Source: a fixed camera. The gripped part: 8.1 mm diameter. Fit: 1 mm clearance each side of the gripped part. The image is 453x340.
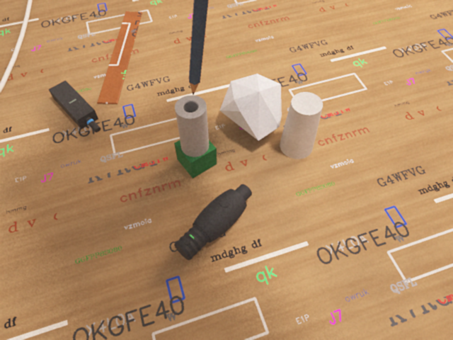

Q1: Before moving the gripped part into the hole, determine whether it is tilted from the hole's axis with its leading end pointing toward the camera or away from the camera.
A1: away
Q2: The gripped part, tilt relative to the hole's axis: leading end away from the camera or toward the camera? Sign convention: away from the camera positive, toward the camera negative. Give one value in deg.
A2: 5.6
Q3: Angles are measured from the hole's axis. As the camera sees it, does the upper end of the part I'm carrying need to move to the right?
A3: No
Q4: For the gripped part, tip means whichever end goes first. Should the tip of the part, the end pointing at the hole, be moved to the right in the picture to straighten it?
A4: Yes
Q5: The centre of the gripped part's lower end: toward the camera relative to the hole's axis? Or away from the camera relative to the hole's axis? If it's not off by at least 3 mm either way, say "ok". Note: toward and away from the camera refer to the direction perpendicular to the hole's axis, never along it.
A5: ok
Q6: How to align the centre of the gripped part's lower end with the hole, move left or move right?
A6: left
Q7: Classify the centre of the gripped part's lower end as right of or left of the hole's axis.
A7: right
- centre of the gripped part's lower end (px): (193, 94)
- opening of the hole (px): (190, 106)
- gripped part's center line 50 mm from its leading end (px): (198, 34)
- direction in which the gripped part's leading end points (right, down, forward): [-0.12, 0.49, 0.87]
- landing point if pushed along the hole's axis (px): (194, 104)
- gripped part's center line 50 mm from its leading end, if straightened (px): (186, 28)
